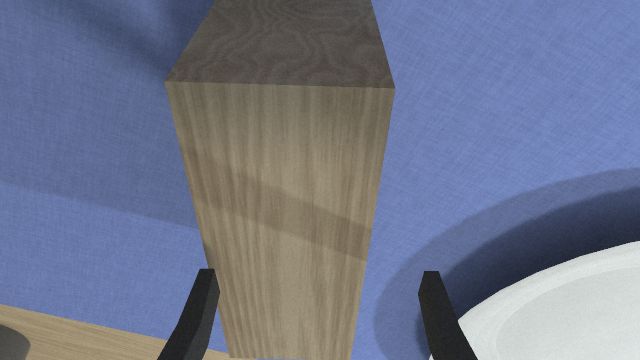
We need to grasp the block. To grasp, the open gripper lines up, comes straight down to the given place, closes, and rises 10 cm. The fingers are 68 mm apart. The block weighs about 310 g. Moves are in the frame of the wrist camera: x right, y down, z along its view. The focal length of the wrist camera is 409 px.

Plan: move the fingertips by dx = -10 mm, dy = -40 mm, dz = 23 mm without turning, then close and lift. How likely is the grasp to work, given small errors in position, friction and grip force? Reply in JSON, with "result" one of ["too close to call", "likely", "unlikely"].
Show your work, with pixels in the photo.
Open fingertips: (205, 163) and (379, 164)
Their height above the table: 32 mm
Way in: clear.
The fingers overlap it by 37 mm from their tips.
Width at the pads: 54 mm
Once gripped, the pads press on it head-on.
Weight: about 310 g
Center of mass: (292, 197), 15 mm horizontally from the middle of where it's gripped
The pads can hold that.
Answer: {"result": "likely"}

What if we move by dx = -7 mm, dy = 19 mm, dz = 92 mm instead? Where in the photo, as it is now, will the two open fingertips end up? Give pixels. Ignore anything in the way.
(245, 274) and (367, 275)

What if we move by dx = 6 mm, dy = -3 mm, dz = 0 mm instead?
(236, 272) and (439, 274)
